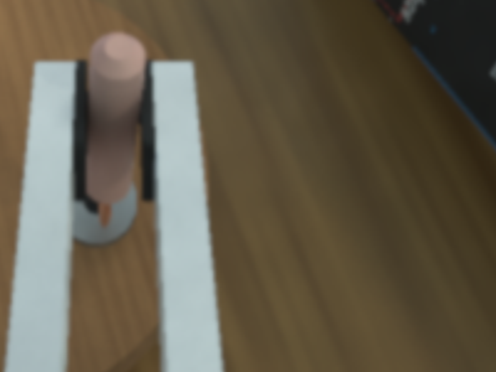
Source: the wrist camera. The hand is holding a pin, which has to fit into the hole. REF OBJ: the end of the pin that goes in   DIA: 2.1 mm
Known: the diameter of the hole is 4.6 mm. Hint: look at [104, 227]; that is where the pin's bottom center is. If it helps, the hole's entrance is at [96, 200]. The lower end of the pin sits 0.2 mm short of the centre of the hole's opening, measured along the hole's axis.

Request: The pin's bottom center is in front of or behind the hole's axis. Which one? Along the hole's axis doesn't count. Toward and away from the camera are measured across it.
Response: in front
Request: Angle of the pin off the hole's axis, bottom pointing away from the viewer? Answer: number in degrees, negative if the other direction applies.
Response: -11
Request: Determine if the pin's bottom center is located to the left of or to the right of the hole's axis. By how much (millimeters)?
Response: 1 mm right
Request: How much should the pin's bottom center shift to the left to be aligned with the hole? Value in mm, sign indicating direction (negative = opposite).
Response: 1
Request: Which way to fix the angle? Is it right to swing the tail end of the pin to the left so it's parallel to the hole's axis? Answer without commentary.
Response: yes
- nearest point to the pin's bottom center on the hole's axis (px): [96, 200]
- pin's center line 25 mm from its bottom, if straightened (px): [102, 181]
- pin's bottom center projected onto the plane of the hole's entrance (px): [104, 228]
